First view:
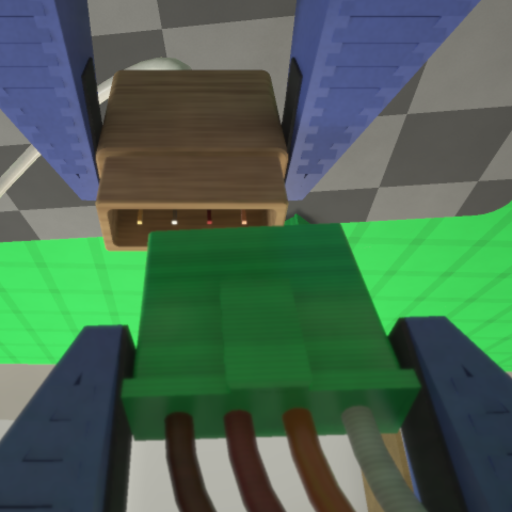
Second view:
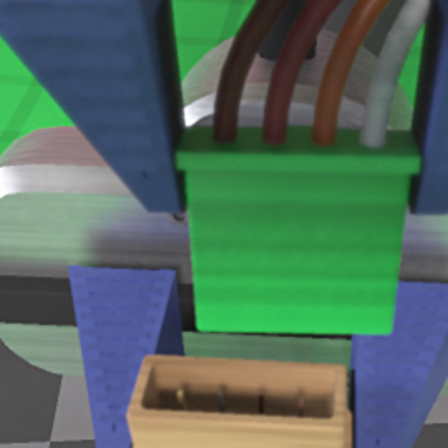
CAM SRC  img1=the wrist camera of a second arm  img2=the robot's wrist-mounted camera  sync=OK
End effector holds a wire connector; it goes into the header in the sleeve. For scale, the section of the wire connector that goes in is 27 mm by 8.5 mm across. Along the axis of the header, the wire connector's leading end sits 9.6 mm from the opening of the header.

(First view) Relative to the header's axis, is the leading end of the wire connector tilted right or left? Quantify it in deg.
Left, 1°

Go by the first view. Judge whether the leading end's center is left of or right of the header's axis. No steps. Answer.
Right

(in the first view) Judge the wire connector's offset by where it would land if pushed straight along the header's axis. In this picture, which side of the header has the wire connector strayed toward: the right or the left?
It has strayed toward the right.

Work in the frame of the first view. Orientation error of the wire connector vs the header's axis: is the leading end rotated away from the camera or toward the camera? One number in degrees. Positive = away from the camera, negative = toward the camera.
+8

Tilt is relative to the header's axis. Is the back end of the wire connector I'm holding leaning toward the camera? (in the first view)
Yes.

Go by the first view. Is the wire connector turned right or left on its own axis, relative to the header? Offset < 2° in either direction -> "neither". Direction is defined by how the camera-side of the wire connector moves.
Left

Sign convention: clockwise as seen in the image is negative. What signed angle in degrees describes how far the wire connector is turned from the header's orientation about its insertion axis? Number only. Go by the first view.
3

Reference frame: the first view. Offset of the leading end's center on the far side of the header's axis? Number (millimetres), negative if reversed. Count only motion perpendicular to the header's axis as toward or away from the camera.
-5.4

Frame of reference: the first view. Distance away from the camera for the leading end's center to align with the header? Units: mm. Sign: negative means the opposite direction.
+5.4
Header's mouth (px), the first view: (191, 228)
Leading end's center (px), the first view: (243, 248)
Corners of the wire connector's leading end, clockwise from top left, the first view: (148, 230), (342, 221), (332, 266), (154, 273)
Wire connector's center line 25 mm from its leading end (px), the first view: (265, 405)
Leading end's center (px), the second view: (294, 316)
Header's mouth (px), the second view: (240, 389)
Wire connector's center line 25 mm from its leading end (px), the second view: (298, 150)
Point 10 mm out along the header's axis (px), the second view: (236, 341)
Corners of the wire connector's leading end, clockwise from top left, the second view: (203, 297), (386, 301), (392, 335), (196, 332)
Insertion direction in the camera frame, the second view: [-0.01, 0.74, 0.67]
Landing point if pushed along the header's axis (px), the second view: (294, 361)
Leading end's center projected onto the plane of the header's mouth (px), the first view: (239, 203)

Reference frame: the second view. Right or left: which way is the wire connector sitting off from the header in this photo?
right
